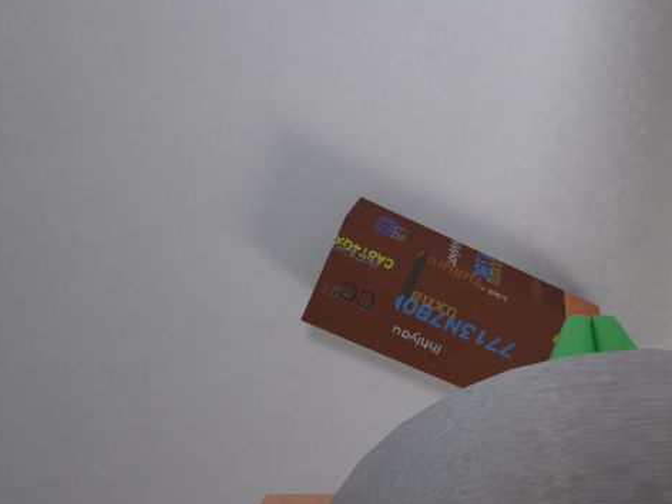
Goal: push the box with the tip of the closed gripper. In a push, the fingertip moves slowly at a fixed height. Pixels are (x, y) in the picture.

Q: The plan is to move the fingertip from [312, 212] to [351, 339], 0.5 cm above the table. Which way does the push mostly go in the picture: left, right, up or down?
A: down

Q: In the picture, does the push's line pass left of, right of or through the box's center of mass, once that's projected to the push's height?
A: Left of it

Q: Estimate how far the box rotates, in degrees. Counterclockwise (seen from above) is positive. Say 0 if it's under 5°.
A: 28
